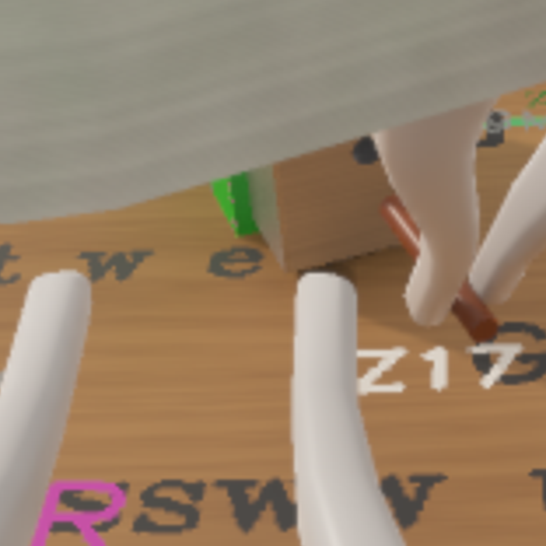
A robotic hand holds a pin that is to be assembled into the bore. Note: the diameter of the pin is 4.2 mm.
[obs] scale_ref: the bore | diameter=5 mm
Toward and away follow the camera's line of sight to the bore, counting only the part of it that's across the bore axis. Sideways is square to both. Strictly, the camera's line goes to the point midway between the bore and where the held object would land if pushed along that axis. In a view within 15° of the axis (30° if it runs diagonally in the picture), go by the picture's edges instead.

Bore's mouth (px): [367, 150]
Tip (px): [391, 206]
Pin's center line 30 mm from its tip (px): [476, 319]
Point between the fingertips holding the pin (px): [456, 296]
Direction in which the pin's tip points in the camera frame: [-0.35, -0.45, 0.82]
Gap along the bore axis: 15.3 mm
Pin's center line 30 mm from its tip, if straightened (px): [468, 309]
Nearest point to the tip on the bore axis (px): [401, 195]
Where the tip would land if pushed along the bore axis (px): [358, 160]
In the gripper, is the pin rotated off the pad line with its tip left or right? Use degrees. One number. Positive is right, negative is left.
-2
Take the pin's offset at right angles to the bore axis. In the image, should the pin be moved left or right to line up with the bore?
Right
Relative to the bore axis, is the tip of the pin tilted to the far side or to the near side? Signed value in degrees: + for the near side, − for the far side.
4
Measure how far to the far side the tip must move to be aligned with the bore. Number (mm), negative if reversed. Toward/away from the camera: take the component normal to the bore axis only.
-0.5
